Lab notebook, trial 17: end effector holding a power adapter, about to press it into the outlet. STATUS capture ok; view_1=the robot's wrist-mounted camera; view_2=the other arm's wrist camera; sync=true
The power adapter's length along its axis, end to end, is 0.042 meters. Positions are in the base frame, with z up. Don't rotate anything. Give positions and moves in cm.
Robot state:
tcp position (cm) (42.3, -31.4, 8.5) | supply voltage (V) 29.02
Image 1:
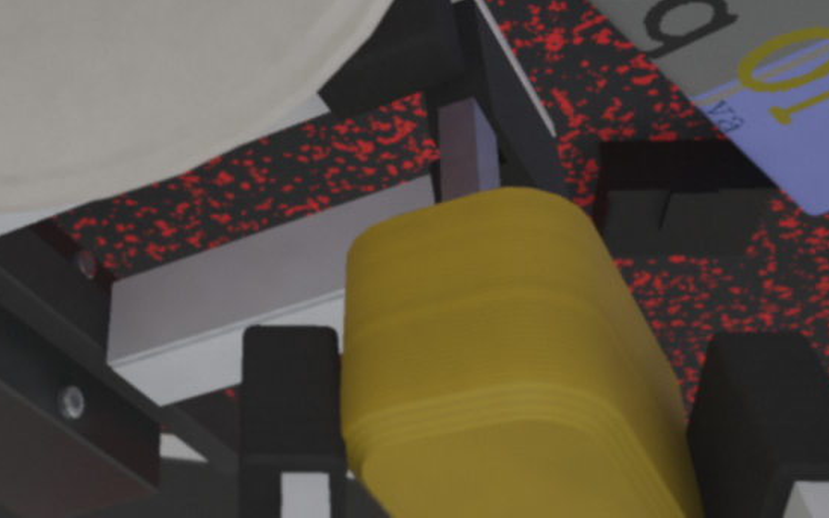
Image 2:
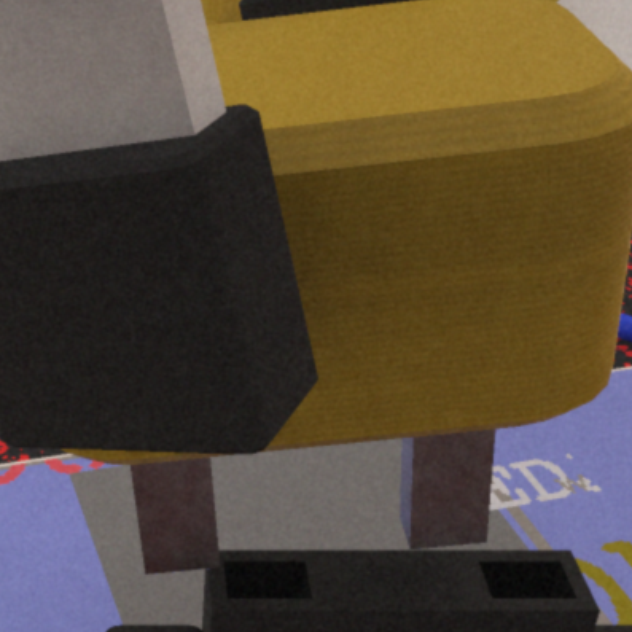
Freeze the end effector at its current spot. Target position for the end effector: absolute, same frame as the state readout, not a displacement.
(42.3, -31.4, 8.5)
